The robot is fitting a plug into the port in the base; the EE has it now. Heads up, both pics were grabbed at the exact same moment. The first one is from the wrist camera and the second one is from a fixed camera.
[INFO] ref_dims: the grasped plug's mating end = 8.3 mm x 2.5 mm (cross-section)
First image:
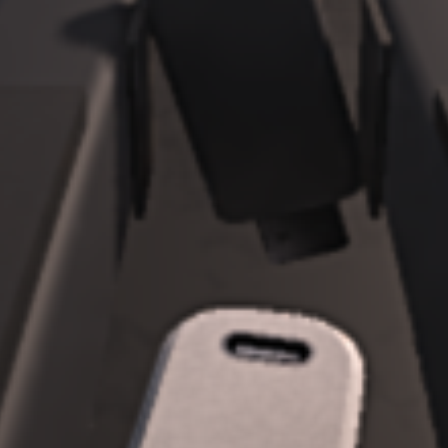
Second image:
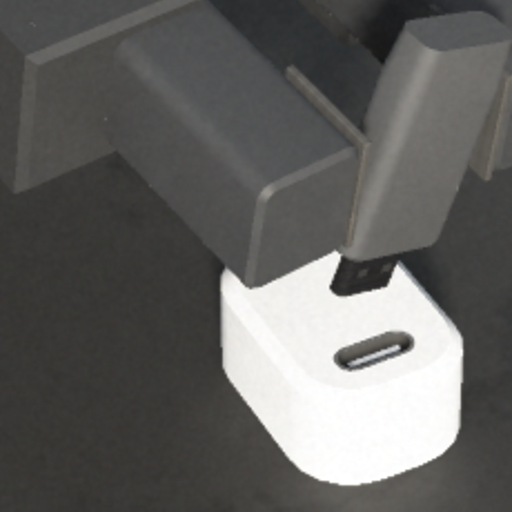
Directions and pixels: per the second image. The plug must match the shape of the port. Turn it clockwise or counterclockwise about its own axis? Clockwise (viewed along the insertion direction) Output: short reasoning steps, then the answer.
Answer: Across its tip, its midline runs from [351, 280] to [365, 294]
Matched to the port, that would run from [353, 280] to [363, 294]
So it's rolled about 10° counterclockwise
Answer: Clockwise

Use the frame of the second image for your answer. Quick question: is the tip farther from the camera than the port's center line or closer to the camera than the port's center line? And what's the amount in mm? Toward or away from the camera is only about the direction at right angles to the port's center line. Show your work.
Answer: The second image: tip at [358, 287], port at [374, 350]
The first image: tip at [309, 251], port at [268, 348]
Let g be the gap along the axis, d the offset away from the second image's camera, and s the offset to the right in the second image
s ≈ -1.9 mm
In the second image it looks 7.0 mm out along the axis: 0.75 g + 0.66 d = 7.0
In the first image it looks 9.7 mm out along the axis: 0.68 g - 0.59 d + 0.43 s = 9.7
Solving: g = 12.4 mm, d = -3.5 mm
Answer: Closer, 3.5 mm

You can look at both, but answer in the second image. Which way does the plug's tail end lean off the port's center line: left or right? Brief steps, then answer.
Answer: Tip at [358, 287]
30 mm back along its center line: [445, 67]
If it were straight, that would be at [362, 71]
The difference has a component of 83.2 px right
At about 9.32 px/mm, that's 83.2 / 9.32 = 8.9 mm
Its tail end leans asin(8.9 / 30) = 17° that way, so its tip points left
Answer: Right

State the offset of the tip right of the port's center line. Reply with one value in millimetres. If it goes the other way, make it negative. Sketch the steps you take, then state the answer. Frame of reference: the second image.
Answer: Tip at [358, 287], port at [374, 350]
Gap along the axis ≈ 12.4 mm
Pushed straight in, it lands at [357, 371]
Its miss has a component of 16.8 px left
Scale that way ≈ 8.73 px/mm
Offset = 16.8 / 8.73 = 1.9 mm
Answer: -1.9

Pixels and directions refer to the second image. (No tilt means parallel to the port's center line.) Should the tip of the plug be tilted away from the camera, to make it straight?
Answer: Yes
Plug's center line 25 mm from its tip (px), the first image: [239, 27]
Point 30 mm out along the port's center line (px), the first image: [278, 113]
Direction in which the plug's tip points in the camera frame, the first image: [0.28, 0.88, 0.39]
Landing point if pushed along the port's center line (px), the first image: [303, 338]
